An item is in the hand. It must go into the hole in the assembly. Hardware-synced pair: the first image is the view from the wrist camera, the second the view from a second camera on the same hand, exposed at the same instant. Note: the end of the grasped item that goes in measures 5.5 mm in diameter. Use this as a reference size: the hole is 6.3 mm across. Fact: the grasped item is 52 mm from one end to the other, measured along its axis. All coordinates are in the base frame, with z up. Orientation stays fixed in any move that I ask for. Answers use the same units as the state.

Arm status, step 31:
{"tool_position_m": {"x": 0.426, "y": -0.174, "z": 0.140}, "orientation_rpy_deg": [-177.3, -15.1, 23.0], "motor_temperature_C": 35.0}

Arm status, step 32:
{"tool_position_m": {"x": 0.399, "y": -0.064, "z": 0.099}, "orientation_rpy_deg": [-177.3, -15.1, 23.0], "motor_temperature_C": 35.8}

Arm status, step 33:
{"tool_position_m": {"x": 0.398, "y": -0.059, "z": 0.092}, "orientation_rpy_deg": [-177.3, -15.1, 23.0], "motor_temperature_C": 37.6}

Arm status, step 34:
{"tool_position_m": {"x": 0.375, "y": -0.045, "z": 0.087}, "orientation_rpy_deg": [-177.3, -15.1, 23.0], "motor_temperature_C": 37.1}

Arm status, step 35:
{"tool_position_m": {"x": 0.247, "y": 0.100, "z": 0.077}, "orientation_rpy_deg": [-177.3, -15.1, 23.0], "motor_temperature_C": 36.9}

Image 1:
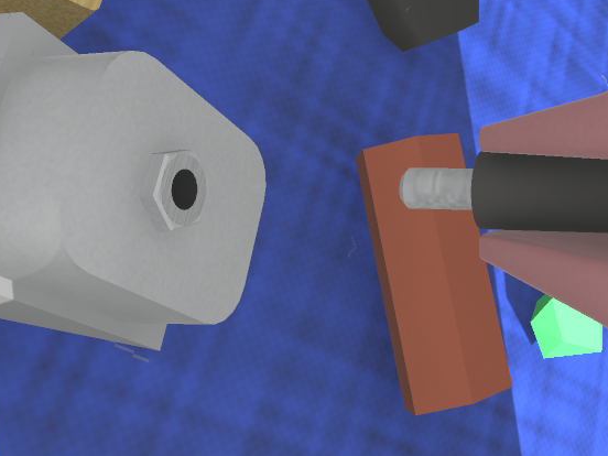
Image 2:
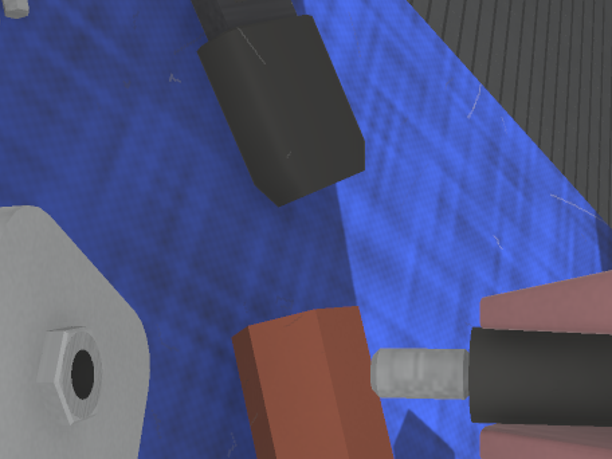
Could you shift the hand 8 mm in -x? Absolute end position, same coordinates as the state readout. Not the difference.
{"x": 0.239, "y": 0.100, "z": 0.077}
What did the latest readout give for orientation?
[-177.3, -15.1, 23.0]
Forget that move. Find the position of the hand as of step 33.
{"x": 0.398, "y": -0.059, "z": 0.092}
